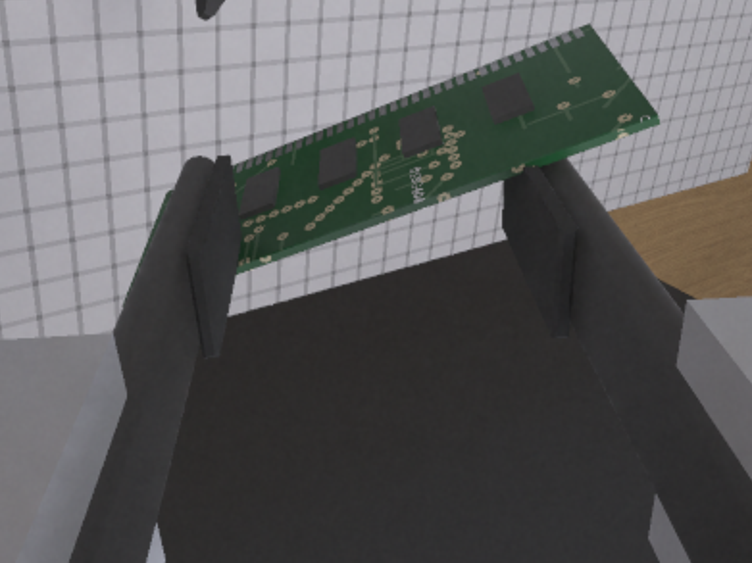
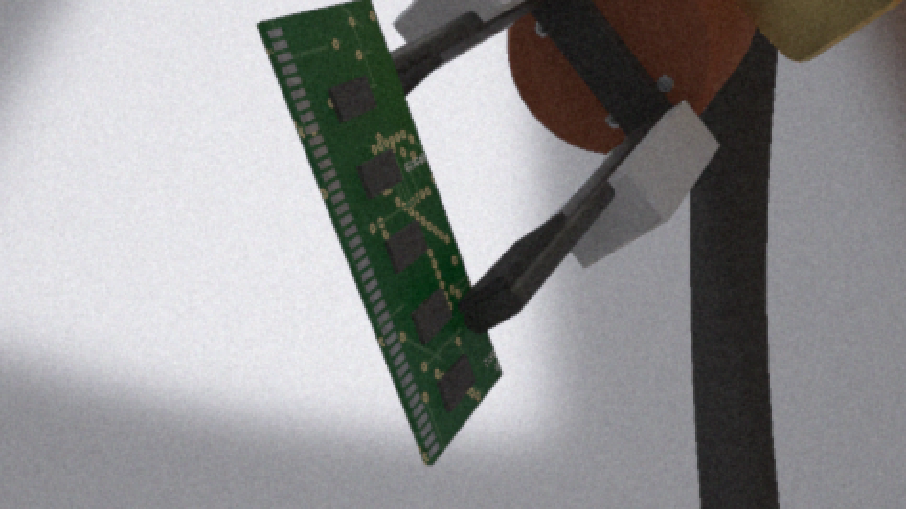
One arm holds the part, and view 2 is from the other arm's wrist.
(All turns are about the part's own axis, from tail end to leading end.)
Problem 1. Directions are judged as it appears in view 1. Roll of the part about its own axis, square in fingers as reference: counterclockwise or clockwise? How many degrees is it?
Counterclockwise, 21°
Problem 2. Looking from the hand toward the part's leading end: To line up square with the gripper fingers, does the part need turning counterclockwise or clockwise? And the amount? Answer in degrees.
Clockwise, 21°
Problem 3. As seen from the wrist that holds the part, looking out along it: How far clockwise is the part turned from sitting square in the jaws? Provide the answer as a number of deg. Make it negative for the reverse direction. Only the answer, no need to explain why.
-21
